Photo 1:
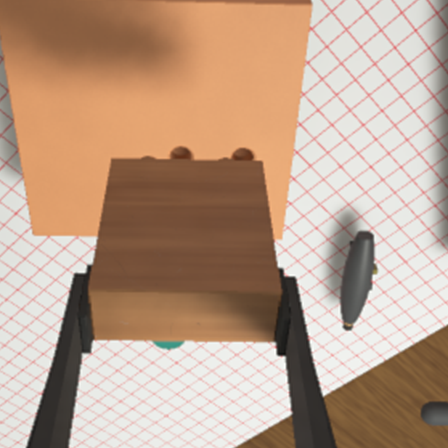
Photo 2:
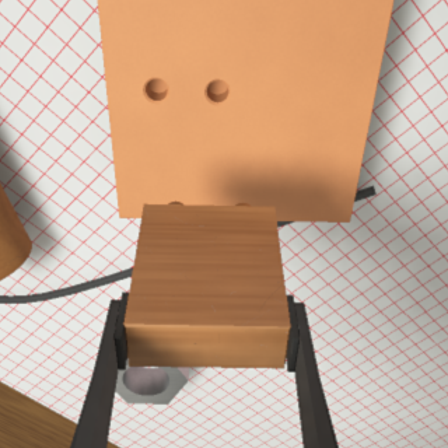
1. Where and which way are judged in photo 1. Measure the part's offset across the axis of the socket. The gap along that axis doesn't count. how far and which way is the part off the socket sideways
7 mm left
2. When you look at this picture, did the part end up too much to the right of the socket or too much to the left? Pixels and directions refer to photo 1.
left
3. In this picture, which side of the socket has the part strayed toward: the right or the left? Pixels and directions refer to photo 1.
It has strayed toward the left.
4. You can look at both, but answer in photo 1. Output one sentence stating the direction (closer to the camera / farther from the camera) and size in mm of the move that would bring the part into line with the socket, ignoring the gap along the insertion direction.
Move it 21 mm farther from the camera.
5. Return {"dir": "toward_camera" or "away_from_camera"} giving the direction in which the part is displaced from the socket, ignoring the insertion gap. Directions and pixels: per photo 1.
{"dir": "toward_camera"}
